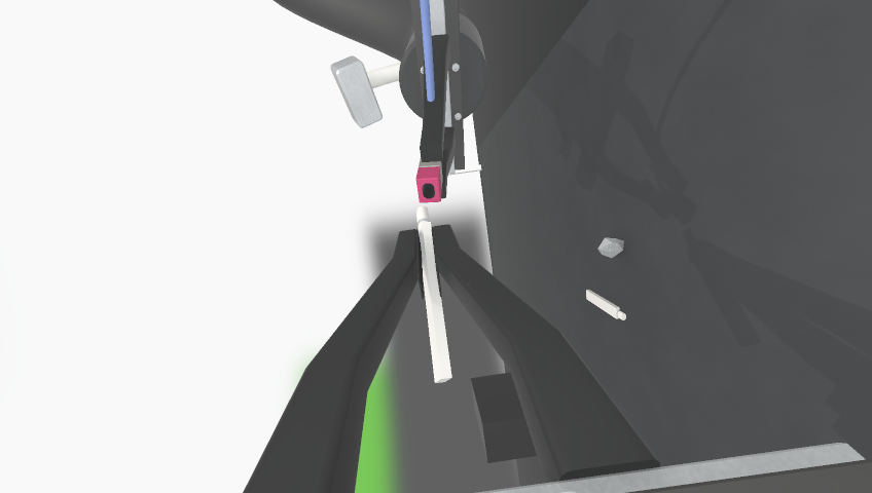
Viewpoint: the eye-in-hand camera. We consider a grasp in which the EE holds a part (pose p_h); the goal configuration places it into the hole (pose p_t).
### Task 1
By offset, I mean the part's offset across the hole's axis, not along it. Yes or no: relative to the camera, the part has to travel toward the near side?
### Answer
Yes
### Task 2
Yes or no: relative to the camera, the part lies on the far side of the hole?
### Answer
Yes
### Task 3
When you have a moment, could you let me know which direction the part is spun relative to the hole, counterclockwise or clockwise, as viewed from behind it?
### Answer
Clockwise
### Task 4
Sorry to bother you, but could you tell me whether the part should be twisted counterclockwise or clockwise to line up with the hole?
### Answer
Counterclockwise
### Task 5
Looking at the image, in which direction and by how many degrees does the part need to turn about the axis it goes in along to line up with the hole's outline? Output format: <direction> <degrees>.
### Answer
counterclockwise 15
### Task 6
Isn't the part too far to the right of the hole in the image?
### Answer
No
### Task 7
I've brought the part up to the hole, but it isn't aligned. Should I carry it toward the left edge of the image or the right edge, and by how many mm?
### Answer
The right edge, 2 mm
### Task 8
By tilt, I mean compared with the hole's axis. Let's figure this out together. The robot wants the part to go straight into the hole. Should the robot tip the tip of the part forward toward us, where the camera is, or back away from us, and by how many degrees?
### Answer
Back away from us, 20 degrees.
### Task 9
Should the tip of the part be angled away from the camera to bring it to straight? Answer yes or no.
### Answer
yes
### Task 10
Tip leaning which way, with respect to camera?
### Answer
Toward the camera.
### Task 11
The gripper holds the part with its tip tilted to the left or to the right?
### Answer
The tip is tilted to the left.
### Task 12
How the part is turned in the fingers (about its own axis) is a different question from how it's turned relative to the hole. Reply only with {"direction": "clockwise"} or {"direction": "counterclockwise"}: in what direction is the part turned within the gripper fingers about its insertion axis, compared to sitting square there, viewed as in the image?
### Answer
{"direction": "clockwise"}
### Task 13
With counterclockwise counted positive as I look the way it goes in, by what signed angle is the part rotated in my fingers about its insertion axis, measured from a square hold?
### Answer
-14°
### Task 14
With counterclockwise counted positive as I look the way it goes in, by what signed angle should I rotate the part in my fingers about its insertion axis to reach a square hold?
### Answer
14°
